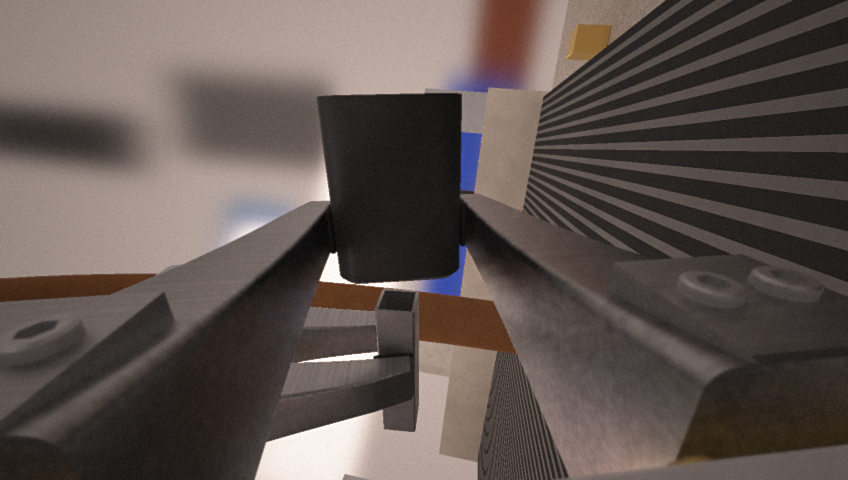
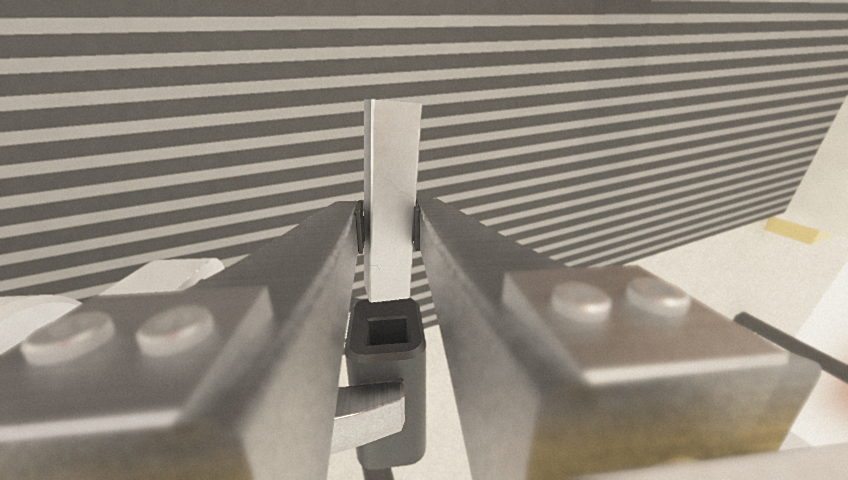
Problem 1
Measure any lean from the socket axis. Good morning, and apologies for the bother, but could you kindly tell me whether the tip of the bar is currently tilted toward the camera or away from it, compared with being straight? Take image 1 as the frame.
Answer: Toward

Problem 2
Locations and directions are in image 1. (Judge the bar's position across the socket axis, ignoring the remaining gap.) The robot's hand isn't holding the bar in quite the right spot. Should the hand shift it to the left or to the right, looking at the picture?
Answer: It should shift it to the left.

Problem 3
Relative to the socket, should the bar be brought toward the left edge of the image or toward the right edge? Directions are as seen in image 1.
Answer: It should be brought toward the left edge.
